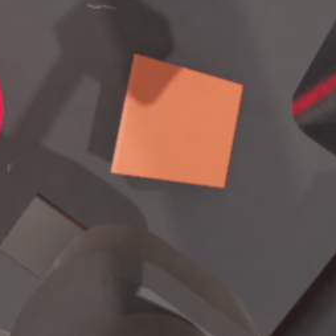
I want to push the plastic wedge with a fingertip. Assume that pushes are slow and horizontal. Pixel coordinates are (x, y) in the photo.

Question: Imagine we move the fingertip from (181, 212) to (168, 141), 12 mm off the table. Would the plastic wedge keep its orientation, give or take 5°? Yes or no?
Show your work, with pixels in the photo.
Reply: In the photo, it goes mostly up.
The center of mass is at (165, 122).
The push's line passes through the center of mass.
Pushing up, through the center of mass, slides it with almost no turn.
Answer: Yes
